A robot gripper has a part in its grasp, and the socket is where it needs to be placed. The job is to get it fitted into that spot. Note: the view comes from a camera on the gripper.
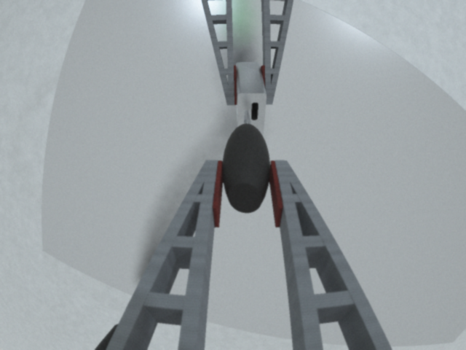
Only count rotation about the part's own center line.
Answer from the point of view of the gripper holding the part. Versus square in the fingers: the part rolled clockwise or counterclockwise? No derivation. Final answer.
counterclockwise
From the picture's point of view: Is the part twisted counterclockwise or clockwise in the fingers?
counterclockwise
